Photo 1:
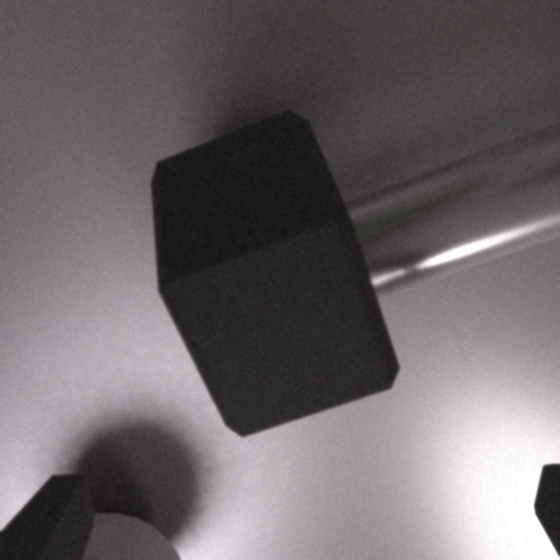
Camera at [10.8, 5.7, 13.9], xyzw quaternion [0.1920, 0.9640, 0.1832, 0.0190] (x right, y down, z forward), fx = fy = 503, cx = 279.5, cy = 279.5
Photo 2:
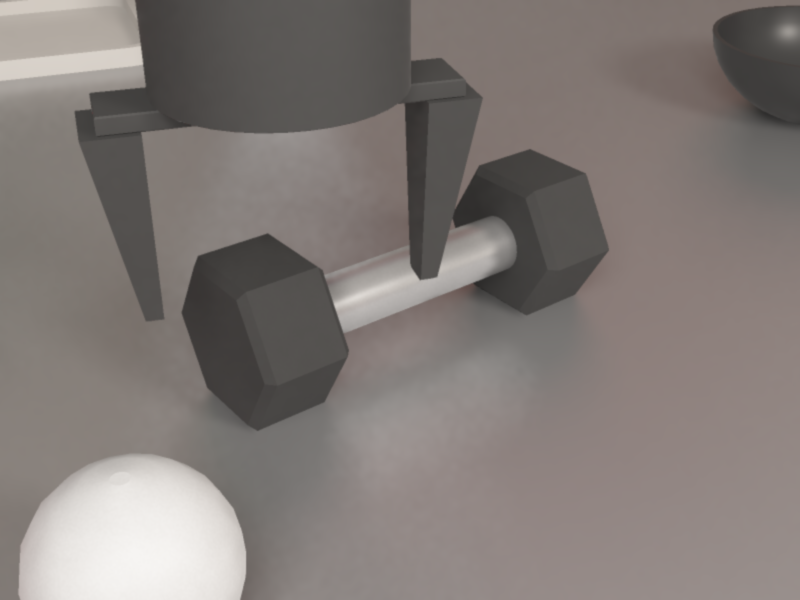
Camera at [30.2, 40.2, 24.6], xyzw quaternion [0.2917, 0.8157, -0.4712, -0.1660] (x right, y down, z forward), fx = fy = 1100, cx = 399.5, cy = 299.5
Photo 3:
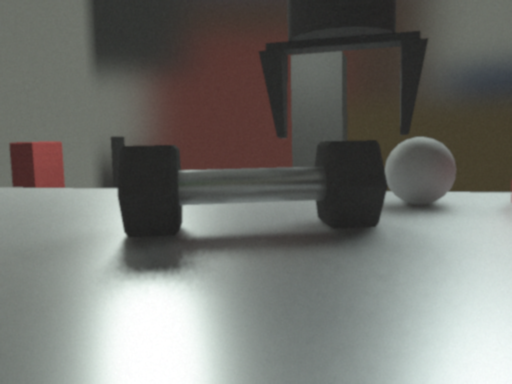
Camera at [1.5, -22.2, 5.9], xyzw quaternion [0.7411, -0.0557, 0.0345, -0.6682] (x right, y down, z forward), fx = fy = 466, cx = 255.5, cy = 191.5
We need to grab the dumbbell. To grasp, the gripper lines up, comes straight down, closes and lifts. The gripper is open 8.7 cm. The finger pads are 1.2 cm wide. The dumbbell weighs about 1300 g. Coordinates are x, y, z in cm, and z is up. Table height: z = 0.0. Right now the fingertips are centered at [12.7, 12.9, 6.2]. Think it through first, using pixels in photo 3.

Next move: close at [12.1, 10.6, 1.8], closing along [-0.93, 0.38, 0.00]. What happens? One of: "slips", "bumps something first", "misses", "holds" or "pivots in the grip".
Open fingertips: [285, 197] and [405, 198]
Their height above the table: 1.8 cm
Way in: clear.
The fingers overlap it by 4.1 cm from their tips.
Width at the pads: 4.6 cm
Once gripped, the pads press on it about 20° from head-on.
Weight: about 1300 g
Center of mass: [252, 185], 6.8 cm horizontally from the middle of where it's gripped
That's more twist than the pads can resist.
Answer: pivots in the grip
